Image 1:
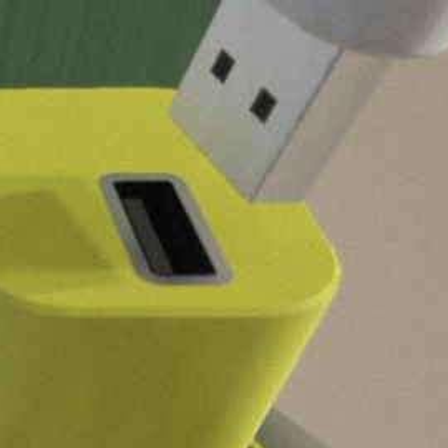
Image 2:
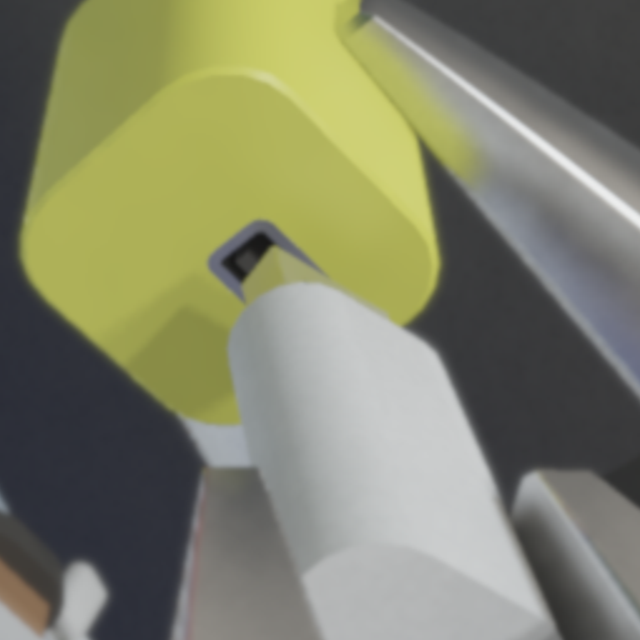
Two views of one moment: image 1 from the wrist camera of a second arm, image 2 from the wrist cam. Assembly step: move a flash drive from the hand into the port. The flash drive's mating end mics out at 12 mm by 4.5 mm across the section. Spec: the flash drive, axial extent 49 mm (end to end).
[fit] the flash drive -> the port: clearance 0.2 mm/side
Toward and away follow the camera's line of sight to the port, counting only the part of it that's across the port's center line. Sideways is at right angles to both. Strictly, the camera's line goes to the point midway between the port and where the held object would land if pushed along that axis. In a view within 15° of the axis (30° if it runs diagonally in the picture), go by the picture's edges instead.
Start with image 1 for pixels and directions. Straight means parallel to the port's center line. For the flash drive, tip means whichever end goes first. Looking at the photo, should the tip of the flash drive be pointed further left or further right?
It should be pointed further right.

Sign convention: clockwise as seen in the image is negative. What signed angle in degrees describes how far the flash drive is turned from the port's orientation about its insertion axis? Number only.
12

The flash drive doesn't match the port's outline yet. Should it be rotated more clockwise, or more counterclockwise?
It should be rotated more clockwise.

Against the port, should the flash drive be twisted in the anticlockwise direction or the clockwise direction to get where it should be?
clockwise

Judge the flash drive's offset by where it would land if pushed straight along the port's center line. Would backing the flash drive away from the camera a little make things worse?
Yes

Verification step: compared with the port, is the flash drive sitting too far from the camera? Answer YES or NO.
YES

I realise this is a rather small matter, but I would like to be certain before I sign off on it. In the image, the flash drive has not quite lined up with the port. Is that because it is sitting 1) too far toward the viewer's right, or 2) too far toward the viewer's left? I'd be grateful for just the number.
1

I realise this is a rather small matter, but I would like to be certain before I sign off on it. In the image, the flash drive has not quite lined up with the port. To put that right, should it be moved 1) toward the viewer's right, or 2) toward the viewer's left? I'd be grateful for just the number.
2

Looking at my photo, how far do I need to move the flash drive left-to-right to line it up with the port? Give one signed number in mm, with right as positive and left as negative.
-2.7 mm

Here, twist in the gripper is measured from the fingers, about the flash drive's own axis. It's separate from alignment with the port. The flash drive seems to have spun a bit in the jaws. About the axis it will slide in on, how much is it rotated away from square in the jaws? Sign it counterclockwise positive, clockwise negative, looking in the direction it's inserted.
-30°

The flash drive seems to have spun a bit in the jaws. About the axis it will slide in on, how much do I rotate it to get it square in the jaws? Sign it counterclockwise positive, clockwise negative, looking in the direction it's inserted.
30°

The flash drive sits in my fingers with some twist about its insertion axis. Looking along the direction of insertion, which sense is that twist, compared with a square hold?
Clockwise

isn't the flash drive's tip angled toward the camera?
yes

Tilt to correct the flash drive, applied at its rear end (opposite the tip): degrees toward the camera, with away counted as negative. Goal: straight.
4°

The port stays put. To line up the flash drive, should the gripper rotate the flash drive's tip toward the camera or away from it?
Rotate the tip 4° away from the camera.
